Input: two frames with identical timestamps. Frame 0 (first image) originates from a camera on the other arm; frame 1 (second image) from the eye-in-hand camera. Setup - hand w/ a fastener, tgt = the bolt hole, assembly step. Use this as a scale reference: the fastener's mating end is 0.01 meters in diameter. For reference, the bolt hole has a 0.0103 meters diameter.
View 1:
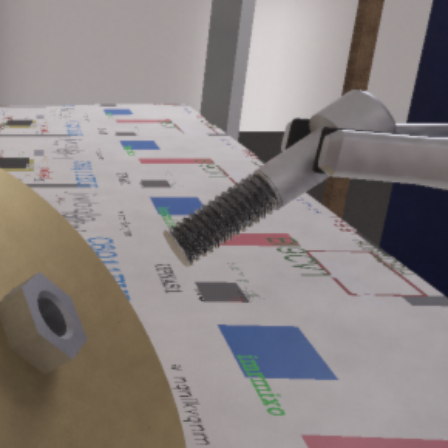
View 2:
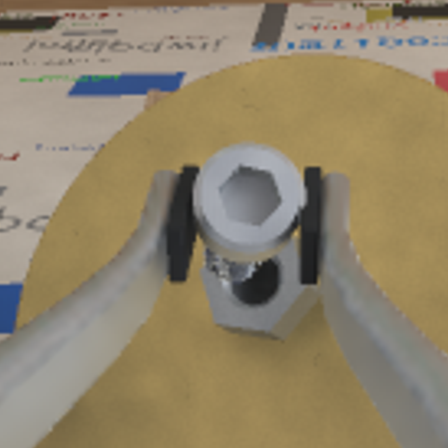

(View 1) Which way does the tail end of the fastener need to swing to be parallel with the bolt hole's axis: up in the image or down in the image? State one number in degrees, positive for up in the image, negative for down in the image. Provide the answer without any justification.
-2
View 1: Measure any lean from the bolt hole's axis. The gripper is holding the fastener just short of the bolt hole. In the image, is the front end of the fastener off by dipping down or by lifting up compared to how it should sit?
down
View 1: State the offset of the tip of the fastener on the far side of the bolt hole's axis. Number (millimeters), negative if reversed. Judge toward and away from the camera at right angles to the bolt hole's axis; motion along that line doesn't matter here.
8
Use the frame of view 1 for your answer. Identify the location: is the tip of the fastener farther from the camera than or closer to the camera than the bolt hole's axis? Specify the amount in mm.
farther, 8 mm
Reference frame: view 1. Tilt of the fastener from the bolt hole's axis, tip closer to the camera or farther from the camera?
closer
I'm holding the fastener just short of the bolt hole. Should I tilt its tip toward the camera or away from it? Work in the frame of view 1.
Away from the camera.
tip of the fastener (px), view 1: [175, 249]
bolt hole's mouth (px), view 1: [55, 314]
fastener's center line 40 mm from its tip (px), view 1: [341, 141]
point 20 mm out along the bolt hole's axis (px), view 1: [126, 271]
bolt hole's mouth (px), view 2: [252, 277]
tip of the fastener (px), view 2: [232, 255]
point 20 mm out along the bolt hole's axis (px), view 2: [212, 249]
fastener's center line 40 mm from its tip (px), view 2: [246, 207]
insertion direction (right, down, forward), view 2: [0.31, 0.30, 0.90]
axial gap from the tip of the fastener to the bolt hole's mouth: 29 mm
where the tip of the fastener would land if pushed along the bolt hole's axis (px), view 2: [288, 295]
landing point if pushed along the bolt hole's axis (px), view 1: [72, 310]
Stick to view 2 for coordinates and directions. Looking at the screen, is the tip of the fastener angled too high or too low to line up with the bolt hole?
Too high
